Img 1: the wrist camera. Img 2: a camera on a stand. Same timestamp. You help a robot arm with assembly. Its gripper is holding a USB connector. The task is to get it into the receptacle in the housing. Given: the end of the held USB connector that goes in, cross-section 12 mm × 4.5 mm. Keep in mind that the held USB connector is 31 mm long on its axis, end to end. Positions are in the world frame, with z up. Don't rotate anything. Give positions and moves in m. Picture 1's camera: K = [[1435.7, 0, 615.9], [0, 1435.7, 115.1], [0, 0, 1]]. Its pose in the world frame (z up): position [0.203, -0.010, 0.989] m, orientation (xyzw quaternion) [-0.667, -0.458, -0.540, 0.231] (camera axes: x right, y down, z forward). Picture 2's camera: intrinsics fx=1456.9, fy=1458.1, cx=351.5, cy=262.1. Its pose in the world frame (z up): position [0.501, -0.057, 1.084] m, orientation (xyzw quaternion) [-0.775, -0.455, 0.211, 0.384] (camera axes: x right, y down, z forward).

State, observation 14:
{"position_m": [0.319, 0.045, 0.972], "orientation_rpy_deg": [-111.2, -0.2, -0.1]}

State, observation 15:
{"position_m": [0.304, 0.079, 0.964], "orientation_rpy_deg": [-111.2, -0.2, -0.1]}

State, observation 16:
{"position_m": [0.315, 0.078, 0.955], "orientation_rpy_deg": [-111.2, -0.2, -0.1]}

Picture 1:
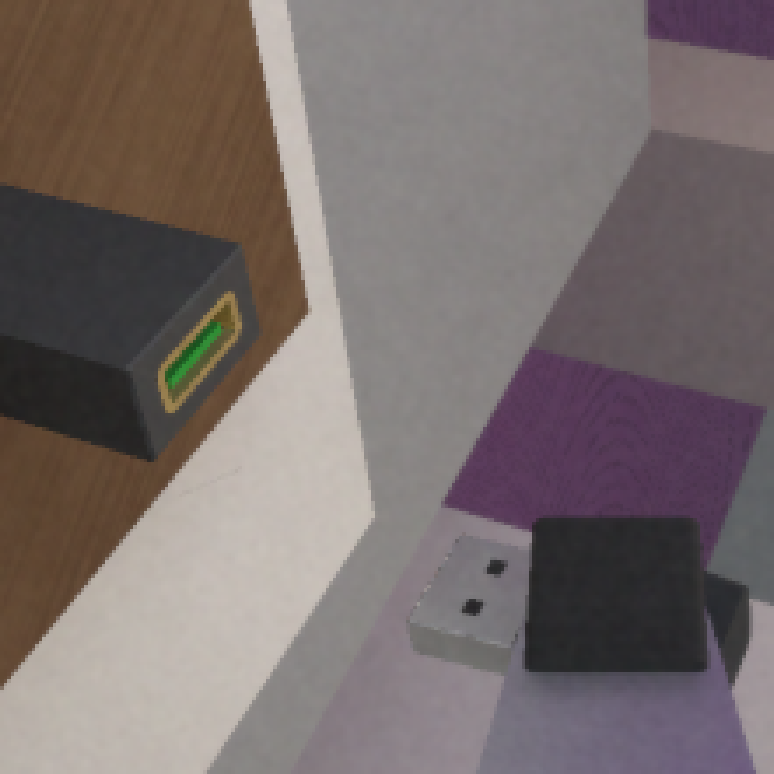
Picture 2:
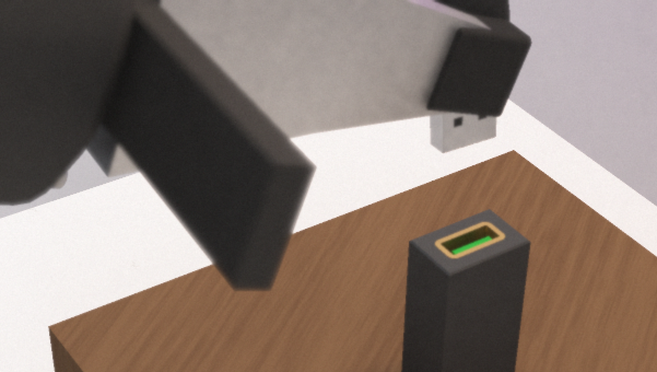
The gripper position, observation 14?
[0.319, 0.045, 0.972]
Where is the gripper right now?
[0.315, 0.078, 0.955]
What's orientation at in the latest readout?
[-111.2, -0.2, -0.1]
